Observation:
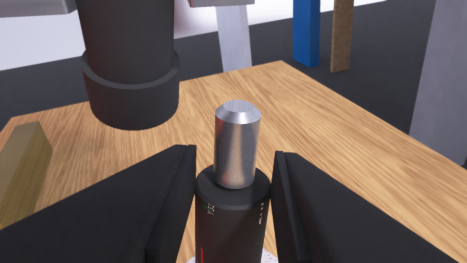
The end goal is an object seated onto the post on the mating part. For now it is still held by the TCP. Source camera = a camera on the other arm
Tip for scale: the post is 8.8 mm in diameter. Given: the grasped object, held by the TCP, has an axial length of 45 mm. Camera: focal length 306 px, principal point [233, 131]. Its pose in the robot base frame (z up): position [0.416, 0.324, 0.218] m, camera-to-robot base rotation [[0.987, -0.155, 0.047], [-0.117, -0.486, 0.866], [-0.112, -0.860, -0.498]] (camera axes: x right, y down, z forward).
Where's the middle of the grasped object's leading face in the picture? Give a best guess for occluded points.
[136, 101]
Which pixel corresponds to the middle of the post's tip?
[238, 105]
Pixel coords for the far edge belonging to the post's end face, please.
[236, 99]
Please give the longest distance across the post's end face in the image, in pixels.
31 px
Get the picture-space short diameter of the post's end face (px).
13 px
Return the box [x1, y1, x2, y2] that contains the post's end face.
[223, 99, 254, 112]
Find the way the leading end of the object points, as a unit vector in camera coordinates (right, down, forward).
[-0.16, 0.69, 0.71]
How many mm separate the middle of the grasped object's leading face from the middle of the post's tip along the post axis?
2.4 mm
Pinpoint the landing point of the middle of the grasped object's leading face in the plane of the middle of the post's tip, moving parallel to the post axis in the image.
[137, 114]
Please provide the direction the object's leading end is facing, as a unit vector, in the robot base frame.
[-0.23, 0.29, -0.93]
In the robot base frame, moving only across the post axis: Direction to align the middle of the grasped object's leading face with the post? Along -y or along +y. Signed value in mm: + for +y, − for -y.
3.8
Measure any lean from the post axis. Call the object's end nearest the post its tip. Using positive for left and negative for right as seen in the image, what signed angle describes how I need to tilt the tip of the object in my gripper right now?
-4°
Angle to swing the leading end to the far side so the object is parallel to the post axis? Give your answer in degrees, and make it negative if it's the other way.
-17
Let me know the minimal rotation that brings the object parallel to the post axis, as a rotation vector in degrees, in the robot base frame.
[-17, -4, 3]
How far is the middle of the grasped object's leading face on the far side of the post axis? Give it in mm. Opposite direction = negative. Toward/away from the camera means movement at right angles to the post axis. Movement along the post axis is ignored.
-3.6
